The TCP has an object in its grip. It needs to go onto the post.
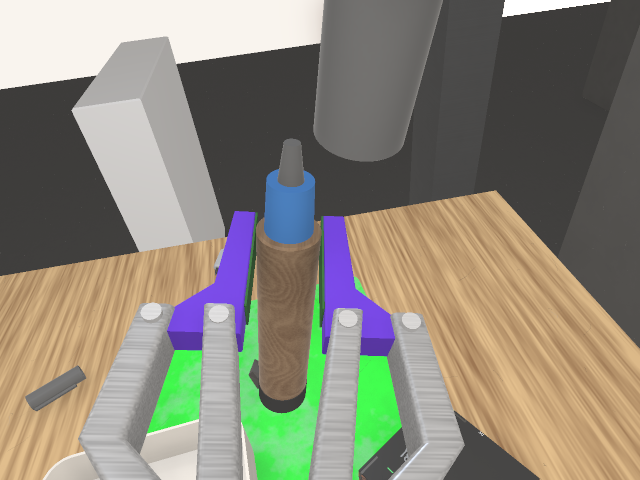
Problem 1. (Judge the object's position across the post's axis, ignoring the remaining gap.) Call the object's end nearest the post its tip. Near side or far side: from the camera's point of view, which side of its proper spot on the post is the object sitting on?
Near side
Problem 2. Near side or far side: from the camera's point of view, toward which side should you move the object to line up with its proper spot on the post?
Far side
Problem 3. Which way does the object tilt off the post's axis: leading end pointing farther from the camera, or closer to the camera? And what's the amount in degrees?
9.3° farther
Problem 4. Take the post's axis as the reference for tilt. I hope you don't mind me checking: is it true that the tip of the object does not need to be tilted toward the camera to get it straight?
No
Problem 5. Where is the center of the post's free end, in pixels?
(292, 142)
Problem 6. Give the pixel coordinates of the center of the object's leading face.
(358, 134)
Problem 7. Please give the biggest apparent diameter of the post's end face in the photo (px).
17
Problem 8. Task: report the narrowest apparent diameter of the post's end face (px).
8
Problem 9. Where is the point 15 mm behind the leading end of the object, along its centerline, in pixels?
(372, 59)
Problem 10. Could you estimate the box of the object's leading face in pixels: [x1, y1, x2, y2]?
[313, 109, 403, 162]
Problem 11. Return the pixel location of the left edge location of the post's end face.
(283, 141)
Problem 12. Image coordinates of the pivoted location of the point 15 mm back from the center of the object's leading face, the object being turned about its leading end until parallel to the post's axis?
(370, 53)
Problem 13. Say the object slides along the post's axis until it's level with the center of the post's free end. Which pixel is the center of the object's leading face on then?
(351, 181)
